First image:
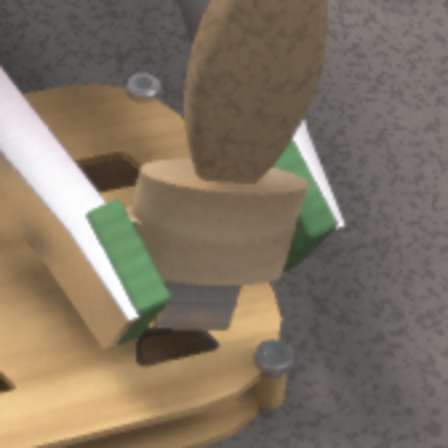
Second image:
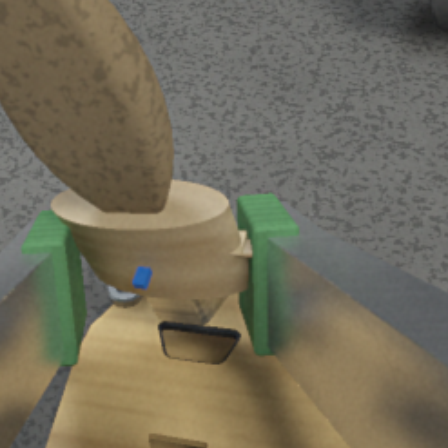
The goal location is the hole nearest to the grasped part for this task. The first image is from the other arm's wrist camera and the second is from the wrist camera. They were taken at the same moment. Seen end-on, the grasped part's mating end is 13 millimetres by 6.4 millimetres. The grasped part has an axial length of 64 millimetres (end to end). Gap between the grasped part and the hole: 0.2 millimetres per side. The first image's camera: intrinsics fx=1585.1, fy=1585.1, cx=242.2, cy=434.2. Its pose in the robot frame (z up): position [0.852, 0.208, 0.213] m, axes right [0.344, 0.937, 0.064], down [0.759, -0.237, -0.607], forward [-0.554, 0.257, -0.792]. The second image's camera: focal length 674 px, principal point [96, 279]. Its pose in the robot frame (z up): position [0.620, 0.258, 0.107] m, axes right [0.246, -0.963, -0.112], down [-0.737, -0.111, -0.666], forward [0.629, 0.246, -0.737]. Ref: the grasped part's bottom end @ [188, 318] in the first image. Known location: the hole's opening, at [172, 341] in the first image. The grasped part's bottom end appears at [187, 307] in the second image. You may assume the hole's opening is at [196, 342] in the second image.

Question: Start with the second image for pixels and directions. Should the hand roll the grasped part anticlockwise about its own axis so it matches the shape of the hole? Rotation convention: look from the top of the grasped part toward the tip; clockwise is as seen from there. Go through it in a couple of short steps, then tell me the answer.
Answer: Across its tip, its midline runs from [154, 304] to [221, 311]
Matched to the hole, that would run from [153, 308] to [222, 307]
So it's rolled about 8° clockwise
Answer: Yes

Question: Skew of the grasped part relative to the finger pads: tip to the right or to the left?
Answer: Right

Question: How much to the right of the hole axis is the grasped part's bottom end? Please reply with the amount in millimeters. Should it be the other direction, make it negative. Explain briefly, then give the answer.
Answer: Tip at [187, 307], hole at [196, 342]
Gap along the axis ≈ 7.1 mm
Pushed straight in, it lands at [187, 333]
Its miss has a component of 8.8 px to the left
Scale that way ≈ 5.8 px/mm
Offset = 8.8 / 5.8 = 1.5 mm
Answer: -1.5

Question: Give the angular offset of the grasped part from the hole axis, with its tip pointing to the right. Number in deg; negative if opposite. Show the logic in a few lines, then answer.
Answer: Tip at [187, 307]
50 mm back along its center line: [66, 73]
If it were straight, that would be at [181, 26]
The difference has a component of 114.2 px to the left
At about 8.84 px/mm, that's 114.2 / 8.84 = 12.9 mm
Its top leans asin(12.9 / 50) = 15° that way, so its tip points to the right
Answer: 15

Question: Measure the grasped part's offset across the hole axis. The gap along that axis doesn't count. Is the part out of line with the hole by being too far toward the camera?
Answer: No

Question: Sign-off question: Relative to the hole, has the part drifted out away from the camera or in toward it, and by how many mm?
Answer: Out away from the camera, 2.0 mm

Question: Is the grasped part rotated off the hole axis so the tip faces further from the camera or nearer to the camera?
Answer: Further

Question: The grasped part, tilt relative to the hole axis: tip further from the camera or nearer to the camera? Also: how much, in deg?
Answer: Further, 6°
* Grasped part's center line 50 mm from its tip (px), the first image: [262, 41]
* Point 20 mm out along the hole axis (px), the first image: [176, 258]
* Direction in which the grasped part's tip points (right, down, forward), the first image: [-0.23, 0.75, 0.62]
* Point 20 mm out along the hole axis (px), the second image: [196, 263]
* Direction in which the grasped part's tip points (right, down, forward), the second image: [0.37, 0.56, 0.74]
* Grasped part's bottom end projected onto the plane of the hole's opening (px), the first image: [186, 346]

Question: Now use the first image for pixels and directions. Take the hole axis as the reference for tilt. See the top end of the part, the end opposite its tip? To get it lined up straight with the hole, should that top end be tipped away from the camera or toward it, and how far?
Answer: Toward the camera, 13 degrees.

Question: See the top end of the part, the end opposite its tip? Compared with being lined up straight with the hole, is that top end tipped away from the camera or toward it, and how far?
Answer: Away from the camera, 13 degrees.

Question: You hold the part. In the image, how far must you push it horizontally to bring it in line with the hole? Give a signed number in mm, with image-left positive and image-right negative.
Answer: +2.3 mm

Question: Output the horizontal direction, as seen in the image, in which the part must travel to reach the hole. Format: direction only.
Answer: left
